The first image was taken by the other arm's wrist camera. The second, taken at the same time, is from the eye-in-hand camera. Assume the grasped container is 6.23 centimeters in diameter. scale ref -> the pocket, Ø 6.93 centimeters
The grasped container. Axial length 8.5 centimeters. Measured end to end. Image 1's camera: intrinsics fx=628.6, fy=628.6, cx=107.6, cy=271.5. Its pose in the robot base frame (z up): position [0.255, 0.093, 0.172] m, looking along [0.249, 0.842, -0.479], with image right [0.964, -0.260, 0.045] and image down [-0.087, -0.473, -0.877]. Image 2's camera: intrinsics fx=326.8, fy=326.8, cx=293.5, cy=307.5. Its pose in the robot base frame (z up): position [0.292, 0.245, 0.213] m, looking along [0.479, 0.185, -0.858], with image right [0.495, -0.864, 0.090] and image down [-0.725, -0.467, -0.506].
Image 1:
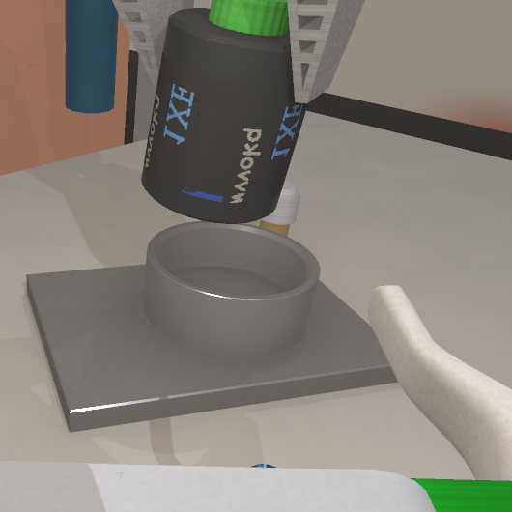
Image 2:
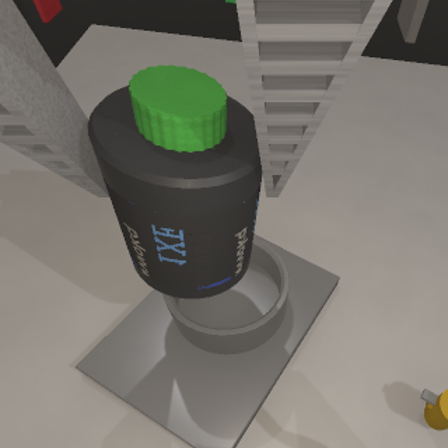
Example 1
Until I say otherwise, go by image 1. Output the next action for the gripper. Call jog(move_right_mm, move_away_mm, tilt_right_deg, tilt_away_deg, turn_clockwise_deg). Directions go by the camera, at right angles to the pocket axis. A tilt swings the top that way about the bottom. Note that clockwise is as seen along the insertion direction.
jog(15.0, -5.6, -6, 4, 0)
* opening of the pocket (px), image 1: [232, 255]
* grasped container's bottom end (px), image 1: [207, 192]
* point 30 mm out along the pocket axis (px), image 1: [241, 195]
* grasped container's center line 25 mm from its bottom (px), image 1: [220, 140]
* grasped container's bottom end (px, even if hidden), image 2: [193, 253]
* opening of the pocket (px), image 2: [227, 278]
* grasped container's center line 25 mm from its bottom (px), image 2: [190, 220]
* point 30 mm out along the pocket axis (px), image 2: [222, 246]
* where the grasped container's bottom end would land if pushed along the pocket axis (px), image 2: [201, 281]
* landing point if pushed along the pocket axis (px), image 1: [201, 245]
